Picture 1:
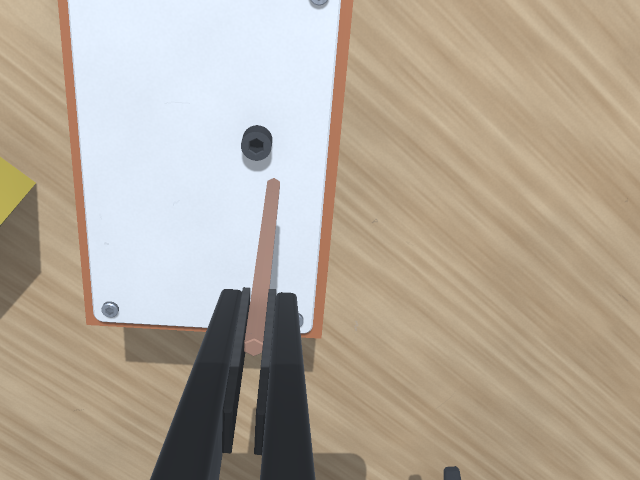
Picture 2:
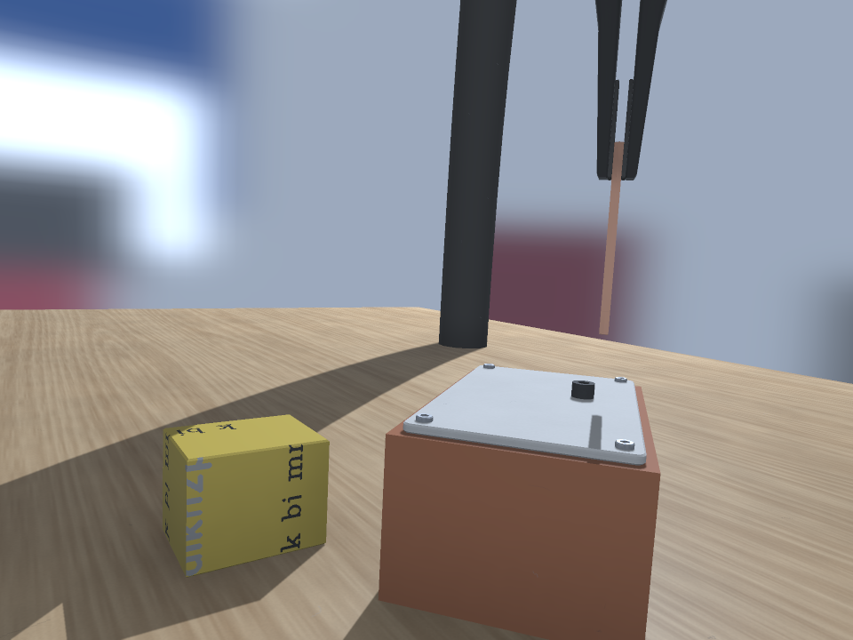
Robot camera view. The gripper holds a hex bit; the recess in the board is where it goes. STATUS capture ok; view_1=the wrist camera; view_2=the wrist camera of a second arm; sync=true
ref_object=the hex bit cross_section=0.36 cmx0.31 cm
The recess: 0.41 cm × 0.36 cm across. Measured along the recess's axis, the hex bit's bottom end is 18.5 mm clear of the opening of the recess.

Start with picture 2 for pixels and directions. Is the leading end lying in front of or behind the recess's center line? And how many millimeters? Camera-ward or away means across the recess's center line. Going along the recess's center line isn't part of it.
In front, 3 mm
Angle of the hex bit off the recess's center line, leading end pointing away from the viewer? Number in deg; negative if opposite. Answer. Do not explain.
0
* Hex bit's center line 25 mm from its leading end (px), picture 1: (268, 231)
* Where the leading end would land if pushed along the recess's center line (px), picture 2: (599, 385)
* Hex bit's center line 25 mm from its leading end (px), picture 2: (609, 263)
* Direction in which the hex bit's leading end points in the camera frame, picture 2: [-0.05, 0.99, 0.11]
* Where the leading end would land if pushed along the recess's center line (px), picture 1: (277, 156)
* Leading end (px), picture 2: (603, 334)
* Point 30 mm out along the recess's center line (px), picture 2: (590, 300)
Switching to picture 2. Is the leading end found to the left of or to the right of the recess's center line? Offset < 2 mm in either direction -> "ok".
Right
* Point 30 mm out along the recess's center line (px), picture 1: (247, 193)
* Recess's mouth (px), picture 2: (583, 382)
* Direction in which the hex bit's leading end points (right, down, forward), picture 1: [-0.01, -0.47, 0.88]
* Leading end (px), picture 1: (273, 184)
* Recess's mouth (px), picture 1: (256, 146)
